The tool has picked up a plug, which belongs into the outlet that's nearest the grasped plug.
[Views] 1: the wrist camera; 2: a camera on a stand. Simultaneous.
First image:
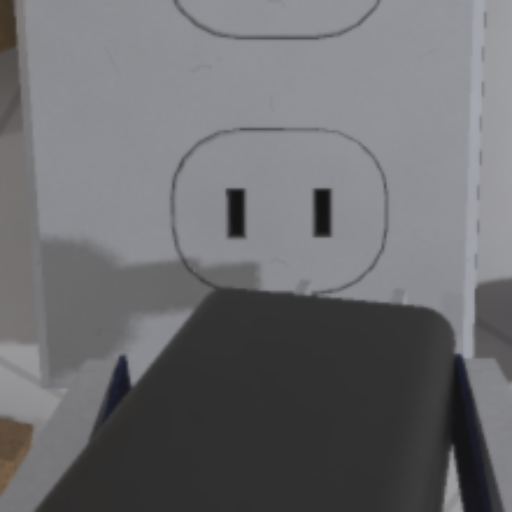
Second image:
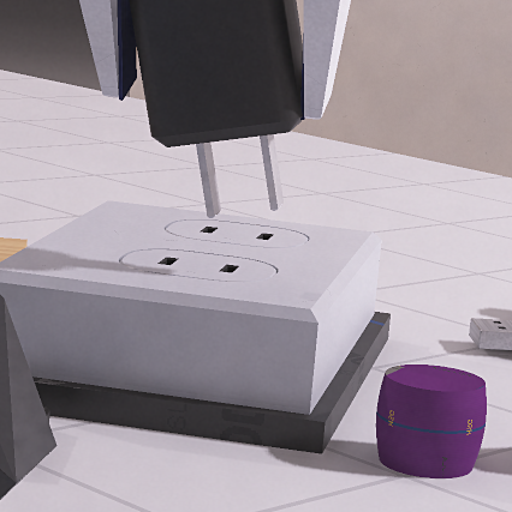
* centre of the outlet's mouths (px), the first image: [279, 213]
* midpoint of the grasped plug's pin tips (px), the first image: [353, 305]
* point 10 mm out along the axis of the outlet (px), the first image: [276, 236]
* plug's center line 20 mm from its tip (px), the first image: [319, 385]
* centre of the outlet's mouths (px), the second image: [198, 264]
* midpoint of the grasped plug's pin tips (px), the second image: [245, 211]
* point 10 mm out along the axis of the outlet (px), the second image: [202, 216]
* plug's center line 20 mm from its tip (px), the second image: [230, 111]
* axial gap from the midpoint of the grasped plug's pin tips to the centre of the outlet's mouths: 13.5 mm
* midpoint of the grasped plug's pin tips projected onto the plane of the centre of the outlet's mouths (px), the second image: [240, 278]
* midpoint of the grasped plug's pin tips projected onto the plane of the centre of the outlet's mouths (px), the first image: [349, 266]
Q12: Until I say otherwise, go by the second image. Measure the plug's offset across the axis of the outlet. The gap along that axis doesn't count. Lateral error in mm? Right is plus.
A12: 8.5 mm
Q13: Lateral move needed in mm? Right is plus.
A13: -8.5 mm
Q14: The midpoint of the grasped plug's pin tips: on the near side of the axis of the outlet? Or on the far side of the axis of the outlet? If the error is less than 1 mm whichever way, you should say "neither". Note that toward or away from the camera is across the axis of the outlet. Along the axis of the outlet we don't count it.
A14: near side
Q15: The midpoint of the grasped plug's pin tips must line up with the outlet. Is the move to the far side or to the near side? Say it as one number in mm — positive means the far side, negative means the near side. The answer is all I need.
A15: 10.2
